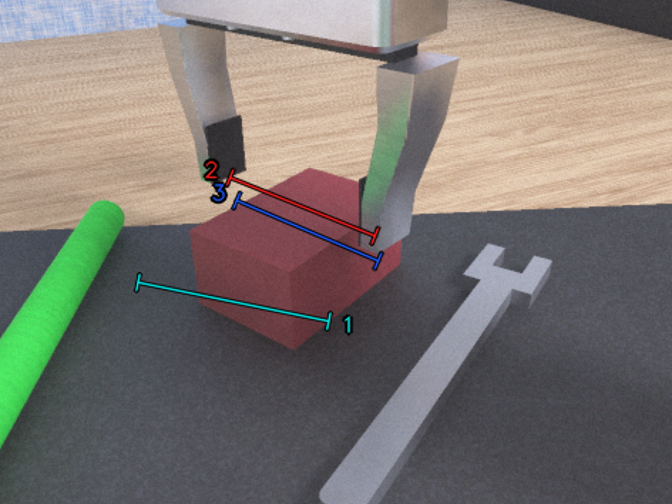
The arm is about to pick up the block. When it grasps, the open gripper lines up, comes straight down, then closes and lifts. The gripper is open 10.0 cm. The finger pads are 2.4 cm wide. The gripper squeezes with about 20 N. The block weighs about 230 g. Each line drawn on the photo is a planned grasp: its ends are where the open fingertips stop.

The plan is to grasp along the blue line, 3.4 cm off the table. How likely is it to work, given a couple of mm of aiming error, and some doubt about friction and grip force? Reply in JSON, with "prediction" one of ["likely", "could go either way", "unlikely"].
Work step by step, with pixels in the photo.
Open fingertips: (236, 200) and (378, 260)
Way in: clear.
The fingers overlap it by 0.9 cm from their tips.
Width at the pads: 6.5 cm
Once gripped, the pads press on it about 5° from head-on.
Weight: about 230 g
Center of mass: (302, 248), 0.1 cm horizontally from the middle of where it's gripped
The pads can hold that.
Answer: {"prediction": "likely"}
